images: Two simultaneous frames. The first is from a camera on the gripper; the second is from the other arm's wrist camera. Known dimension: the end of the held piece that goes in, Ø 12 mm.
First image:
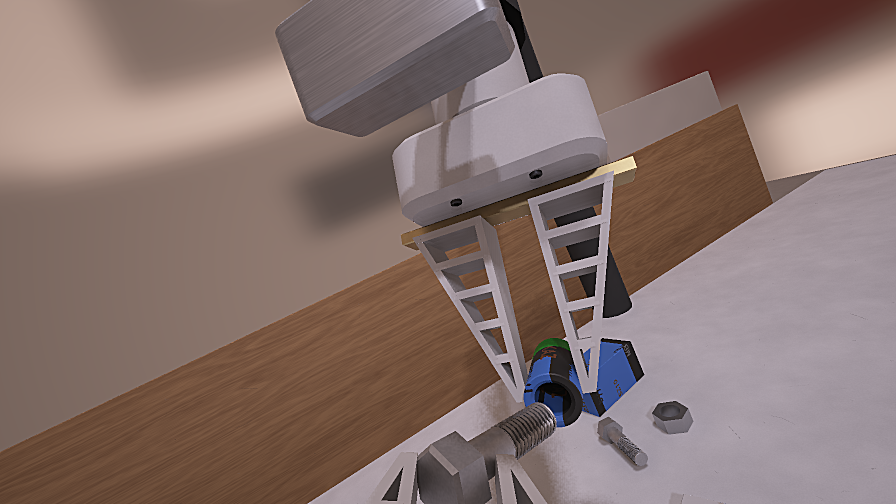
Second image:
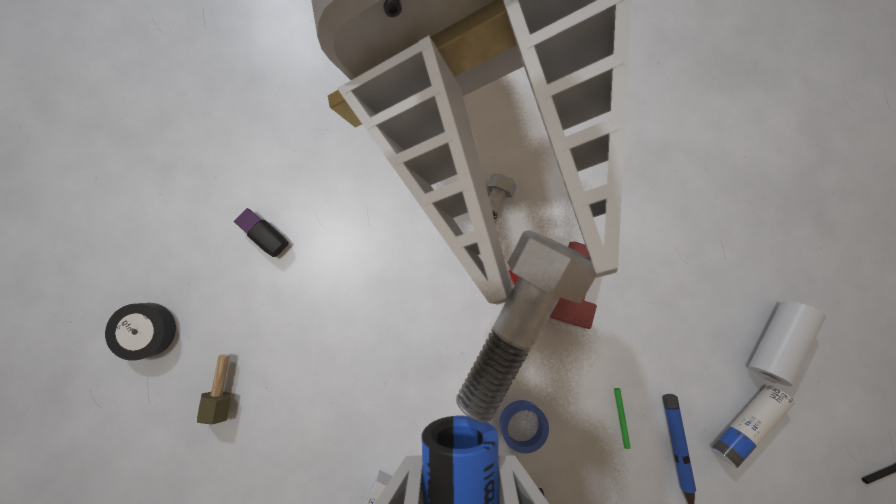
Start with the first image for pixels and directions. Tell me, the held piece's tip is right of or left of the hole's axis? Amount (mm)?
Left, 2.7 mm
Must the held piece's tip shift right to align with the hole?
Yes
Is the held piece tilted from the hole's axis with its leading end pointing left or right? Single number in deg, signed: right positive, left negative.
28
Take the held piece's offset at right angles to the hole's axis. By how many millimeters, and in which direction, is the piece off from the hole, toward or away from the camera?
4.4 mm away from the camera
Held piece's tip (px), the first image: (542,418)
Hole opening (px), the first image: (552,401)
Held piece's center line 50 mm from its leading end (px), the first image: (440,484)
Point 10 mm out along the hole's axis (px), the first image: (551,414)
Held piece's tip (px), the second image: (473,407)
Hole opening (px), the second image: (459,432)
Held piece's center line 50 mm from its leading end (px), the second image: (558,252)
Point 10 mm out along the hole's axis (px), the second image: (458,397)
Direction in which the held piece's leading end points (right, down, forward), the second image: [-0.41, 0.88, 0.22]
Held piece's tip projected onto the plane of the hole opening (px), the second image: (474,427)
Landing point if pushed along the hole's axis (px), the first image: (543,410)
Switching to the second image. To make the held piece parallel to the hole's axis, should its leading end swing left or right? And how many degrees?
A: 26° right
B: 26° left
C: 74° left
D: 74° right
A
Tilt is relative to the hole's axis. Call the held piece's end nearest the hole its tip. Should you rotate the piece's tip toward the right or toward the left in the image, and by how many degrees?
Toward the right, 26°
